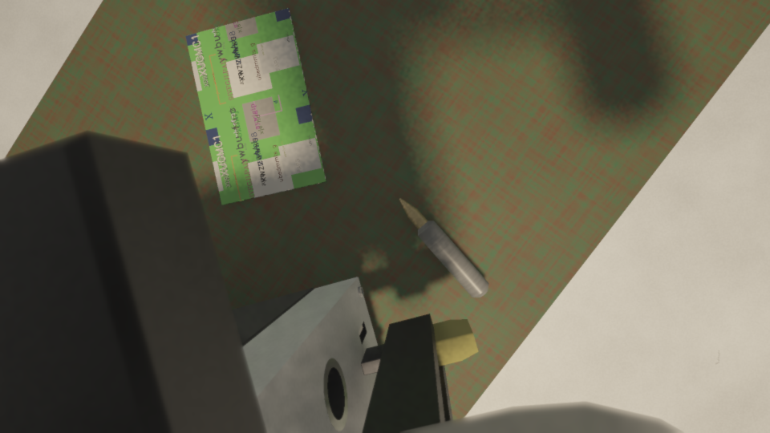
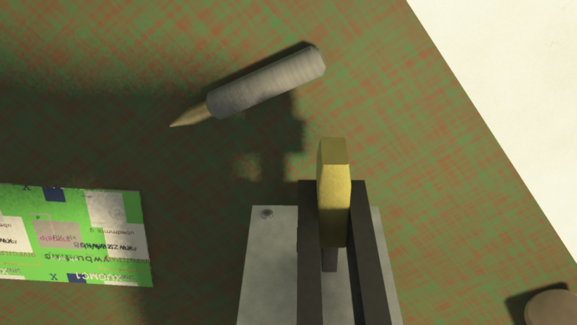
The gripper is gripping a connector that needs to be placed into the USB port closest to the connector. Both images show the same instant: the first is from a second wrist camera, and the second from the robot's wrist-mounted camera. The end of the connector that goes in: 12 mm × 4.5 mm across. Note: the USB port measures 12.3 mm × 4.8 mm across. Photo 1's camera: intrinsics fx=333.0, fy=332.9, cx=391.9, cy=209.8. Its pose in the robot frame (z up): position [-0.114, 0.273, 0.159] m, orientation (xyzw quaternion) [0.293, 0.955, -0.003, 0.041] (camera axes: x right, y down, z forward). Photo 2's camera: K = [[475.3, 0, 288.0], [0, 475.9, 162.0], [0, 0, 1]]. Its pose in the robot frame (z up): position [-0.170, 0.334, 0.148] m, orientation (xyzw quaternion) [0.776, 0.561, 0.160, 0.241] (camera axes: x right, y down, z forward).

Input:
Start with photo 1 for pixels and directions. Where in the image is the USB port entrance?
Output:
(362, 332)
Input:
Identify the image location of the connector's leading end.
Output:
(365, 361)
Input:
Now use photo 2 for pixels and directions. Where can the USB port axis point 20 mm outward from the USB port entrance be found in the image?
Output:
(304, 190)
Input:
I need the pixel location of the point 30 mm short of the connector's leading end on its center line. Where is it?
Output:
(332, 179)
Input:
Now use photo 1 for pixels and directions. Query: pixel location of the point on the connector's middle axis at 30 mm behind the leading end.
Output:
(446, 341)
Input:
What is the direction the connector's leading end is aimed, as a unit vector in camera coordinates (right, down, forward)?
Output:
[-0.96, 0.27, 0.08]
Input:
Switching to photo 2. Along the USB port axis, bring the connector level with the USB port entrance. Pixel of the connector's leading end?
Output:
(328, 258)
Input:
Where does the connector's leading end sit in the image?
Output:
(328, 258)
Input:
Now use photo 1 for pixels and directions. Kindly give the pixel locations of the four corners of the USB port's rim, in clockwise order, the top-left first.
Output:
(363, 320), (367, 332), (361, 345), (358, 332)
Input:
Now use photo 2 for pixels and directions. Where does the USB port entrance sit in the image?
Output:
(304, 239)
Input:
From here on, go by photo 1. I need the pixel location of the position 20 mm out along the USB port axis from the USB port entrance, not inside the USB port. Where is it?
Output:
(412, 319)
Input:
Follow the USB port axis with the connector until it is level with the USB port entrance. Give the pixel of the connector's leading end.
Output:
(364, 361)
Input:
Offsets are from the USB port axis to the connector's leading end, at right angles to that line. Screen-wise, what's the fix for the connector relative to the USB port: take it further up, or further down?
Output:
Take it further up on the screen.
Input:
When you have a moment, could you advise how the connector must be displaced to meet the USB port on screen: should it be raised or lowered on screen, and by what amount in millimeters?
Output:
Raised, 10.0 mm
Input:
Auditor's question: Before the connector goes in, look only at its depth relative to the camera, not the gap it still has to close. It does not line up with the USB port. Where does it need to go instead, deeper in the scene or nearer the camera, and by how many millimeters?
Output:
Deeper in the scene, 5.4 mm
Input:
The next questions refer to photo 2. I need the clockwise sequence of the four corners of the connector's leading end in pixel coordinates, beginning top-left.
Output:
(320, 244), (334, 244), (336, 272), (321, 272)
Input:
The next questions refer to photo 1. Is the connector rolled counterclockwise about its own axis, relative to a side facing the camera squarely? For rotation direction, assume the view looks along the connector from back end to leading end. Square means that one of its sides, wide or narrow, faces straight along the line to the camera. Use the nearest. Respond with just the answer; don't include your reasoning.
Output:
yes
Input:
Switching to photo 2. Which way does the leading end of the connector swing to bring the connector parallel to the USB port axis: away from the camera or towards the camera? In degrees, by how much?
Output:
0.0 deg
